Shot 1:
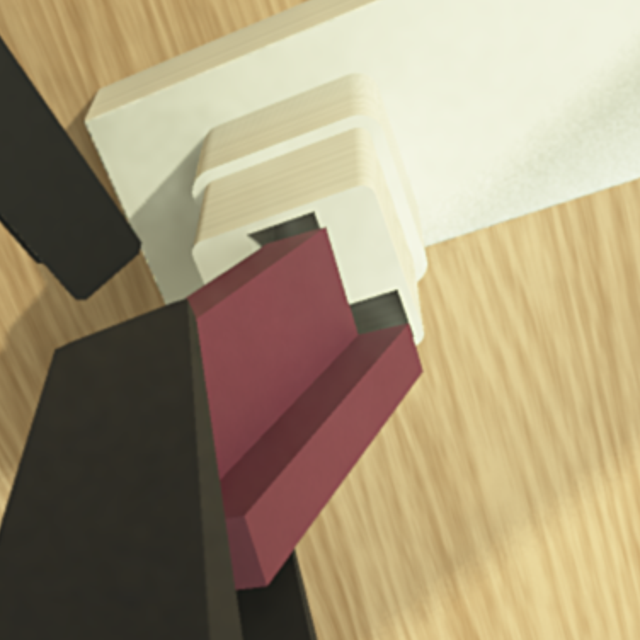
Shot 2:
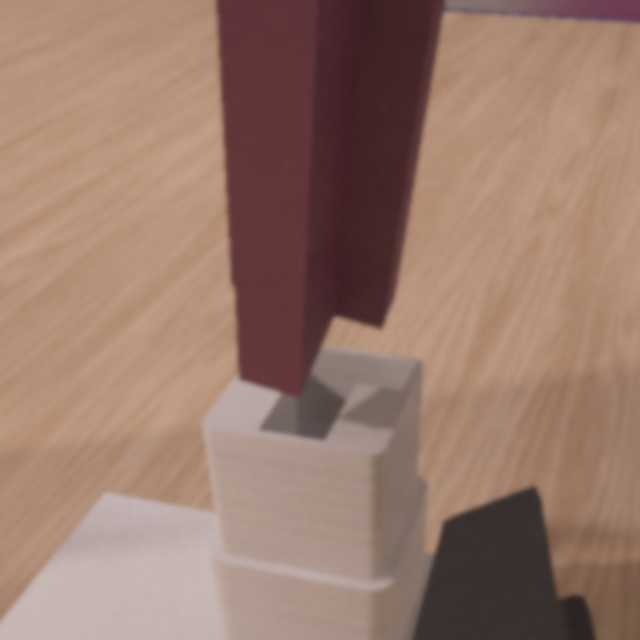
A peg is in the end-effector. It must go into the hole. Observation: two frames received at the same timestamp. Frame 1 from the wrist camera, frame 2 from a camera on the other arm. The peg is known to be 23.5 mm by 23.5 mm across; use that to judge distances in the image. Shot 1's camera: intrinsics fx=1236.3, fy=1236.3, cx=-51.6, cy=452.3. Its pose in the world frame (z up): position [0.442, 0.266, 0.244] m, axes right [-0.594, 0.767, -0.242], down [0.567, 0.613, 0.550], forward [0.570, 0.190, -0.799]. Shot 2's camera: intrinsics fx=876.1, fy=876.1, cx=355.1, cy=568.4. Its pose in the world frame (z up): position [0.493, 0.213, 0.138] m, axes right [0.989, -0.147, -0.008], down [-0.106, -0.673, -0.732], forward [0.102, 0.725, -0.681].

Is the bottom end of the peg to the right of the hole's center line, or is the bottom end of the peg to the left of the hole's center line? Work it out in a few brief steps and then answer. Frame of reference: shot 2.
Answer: Tip at [296, 329], hole at [317, 391]
Gap along the axis ≈ 10.7 mm
Pushed straight in, it lands at [300, 394]
Its miss has a component of 17.7 px to the left
Scale that way ≈ 6.53 px/mm
Offset = 17.7 / 6.53 = 2.7 mm
Final answer: Left
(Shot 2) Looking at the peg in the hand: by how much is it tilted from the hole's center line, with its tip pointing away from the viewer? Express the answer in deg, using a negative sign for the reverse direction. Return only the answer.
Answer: 19
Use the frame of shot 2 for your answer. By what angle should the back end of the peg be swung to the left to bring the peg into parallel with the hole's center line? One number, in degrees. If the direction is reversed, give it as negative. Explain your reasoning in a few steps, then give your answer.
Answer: Tip at [296, 329]
30 mm back along its center line: [303, 144]
If it were straight, that would be at [282, 102]
The difference has a component of 18.2 px to the right
At about 8.5 px/mm, that's 18.2 / 8.5 = 2.1 mm
Its back end leans asin(2.1 / 30) = 4° that way, so its tip points to the left
Final answer: 4
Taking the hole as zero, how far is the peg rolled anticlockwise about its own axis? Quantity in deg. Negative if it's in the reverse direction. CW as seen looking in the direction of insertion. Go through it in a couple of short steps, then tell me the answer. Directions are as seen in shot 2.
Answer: Across its tip, its midline runs from [219, 307] to [373, 352]
Matched to the hole, that would run from [219, 307] to [373, 352]
So it's rolled about 0°
Final answer: 0
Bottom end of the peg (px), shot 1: [319, 312]
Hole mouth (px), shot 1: [307, 293]
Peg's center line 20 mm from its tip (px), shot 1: [277, 350]
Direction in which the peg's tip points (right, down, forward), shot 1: [0.51, -0.34, 0.79]
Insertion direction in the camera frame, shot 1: [0.24, -0.55, 0.80]
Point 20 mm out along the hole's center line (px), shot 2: [312, 265]
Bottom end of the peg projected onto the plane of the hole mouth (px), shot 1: [319, 280]
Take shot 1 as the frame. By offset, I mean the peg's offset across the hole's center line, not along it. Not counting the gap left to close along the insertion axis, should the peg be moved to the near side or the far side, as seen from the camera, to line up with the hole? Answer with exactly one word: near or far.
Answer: far
